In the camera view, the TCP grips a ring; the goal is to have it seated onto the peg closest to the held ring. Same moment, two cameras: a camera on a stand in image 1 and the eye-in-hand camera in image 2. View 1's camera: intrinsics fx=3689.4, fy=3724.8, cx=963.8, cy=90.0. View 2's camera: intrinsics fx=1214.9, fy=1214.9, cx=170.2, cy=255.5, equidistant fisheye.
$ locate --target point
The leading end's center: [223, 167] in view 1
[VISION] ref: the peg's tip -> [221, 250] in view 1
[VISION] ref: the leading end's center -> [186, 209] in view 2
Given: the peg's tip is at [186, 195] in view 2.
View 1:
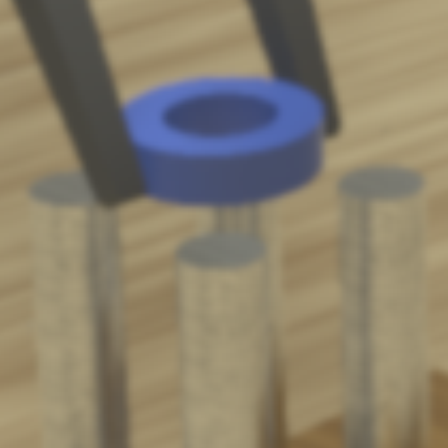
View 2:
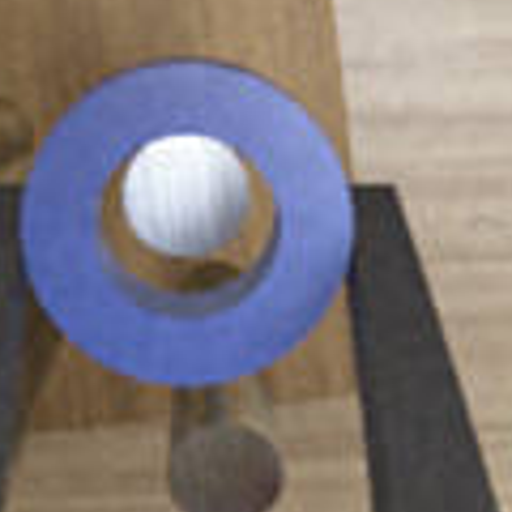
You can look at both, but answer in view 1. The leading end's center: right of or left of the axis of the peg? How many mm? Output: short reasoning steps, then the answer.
Leading end at [223, 167], peg at [221, 250]
Gap along the axis ≈ 11.4 mm
Pushed straight on, it lands at [226, 253]
Its miss has a component of 4.9 px right
Scale that way ≈ 8.41 px/mm
Offset = 4.9 / 8.41 = 0.6 mm
Final answer: 0.6 mm right
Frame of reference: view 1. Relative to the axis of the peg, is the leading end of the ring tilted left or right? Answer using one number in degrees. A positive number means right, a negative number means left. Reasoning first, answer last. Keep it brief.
Leading end at [223, 167]
10 mm back along its center line: [219, 89]
If it were straight, that would be at [220, 89]
The difference has a component of 1.0 px left
At about 8.57 px/mm, that's 1.0 / 8.57 = 0.1 mm
Its rear end leans asin(0.1 / 10) = 1° that way, so its leading end points right
Final answer: 1
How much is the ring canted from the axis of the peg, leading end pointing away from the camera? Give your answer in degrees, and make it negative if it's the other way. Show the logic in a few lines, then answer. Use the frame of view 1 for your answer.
If it were straight, the ring would be seen about 66° from end-on
It's seen about 67° from end-on
Its rear end leans 67 - 66 = 1° farther from the camera, so its leading end points closer to the camera
Final answer: -1
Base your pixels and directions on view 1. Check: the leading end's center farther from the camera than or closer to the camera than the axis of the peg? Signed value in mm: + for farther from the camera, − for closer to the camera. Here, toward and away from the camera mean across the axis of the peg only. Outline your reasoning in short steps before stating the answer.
Leading end at [223, 167], peg at [221, 250]
Gap along the axis ≈ 11.4 mm
Pushed straight on, it lands at [226, 253]
Its miss has a component of 3.5 px closer to the camera
Scale that way ≈ 3.51 px/mm
Offset = 3.5 / 3.51 = 1.0 mm
Final answer: -1.0
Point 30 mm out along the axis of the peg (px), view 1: [212, 18]
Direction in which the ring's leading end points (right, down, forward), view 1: [-0.03, 0.93, 0.38]
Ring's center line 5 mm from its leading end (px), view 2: [186, 224]
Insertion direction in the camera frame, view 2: [0.02, -0.24, 0.97]
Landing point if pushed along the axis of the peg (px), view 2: [187, 182]
